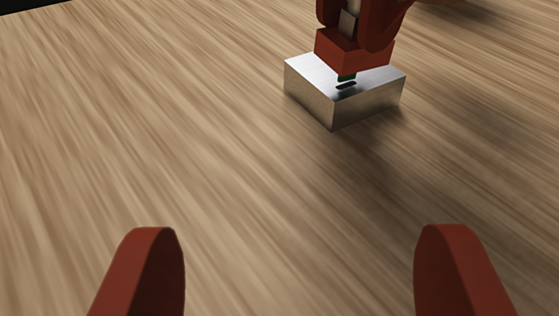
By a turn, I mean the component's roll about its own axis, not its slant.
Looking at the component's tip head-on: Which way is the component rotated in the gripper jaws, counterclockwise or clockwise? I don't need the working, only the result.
Counterclockwise
